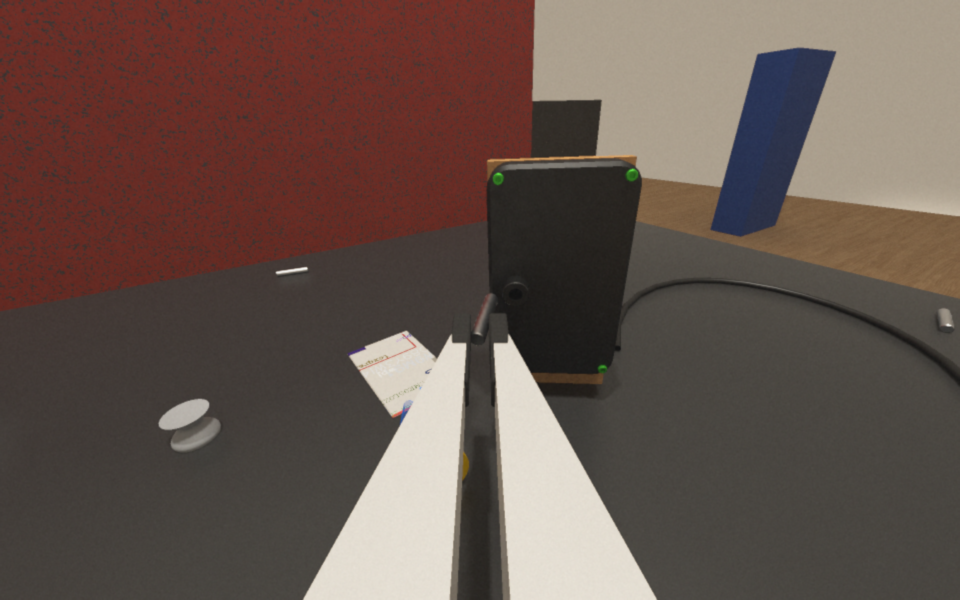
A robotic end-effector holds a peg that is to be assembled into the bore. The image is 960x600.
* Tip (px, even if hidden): [491, 299]
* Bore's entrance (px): [515, 294]
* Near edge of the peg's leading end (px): [491, 293]
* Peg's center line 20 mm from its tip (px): [483, 322]
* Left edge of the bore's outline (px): [508, 294]
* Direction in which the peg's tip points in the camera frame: [0.21, -0.50, 0.84]
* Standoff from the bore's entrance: 2.7 mm
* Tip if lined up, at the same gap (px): [515, 297]
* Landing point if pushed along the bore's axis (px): [491, 296]
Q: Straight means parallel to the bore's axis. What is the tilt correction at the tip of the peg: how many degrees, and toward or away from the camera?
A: 4° away from the camera
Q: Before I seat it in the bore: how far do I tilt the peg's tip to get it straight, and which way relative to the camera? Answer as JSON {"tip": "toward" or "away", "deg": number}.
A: {"tip": "away", "deg": 4}
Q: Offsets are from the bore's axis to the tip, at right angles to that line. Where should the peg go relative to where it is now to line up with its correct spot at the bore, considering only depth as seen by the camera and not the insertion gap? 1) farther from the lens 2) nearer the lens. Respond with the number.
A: 2
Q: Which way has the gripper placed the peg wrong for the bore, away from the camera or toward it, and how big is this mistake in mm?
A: Away from the camera, 1.8 mm.
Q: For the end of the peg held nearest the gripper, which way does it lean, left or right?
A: left
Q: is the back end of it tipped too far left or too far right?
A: left
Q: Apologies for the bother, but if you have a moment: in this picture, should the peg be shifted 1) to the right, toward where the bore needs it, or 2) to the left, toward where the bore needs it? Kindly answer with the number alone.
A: 1
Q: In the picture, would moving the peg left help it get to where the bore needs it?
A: No
